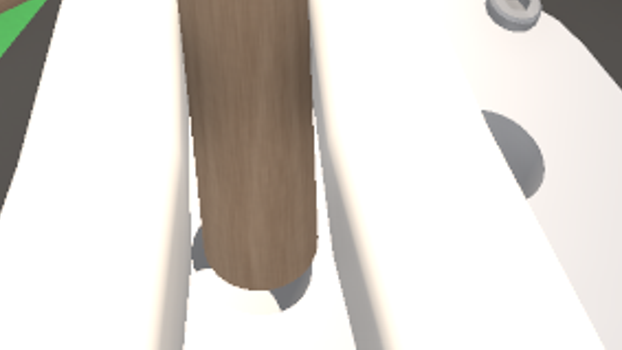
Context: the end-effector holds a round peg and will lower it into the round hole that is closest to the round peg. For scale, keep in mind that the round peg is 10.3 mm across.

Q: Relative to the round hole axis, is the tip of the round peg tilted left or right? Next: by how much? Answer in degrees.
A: Right, 16 deg
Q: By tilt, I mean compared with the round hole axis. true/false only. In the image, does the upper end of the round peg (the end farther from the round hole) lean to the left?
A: true
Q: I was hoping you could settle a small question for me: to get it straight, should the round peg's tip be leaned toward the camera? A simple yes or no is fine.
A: Yes
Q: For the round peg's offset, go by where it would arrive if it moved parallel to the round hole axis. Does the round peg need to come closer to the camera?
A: No.
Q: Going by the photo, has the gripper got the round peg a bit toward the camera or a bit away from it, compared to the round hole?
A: A bit toward the camera, 0.9 mm.
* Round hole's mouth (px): (252, 259)
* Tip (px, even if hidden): (261, 250)
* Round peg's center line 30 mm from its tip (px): (245, 32)
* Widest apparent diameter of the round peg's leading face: 81 px
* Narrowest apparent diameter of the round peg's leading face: 69 px
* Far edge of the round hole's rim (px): (272, 213)
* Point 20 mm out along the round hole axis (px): (309, 126)
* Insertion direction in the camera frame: [-0.26, 0.72, 0.64]
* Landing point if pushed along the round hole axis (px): (253, 269)
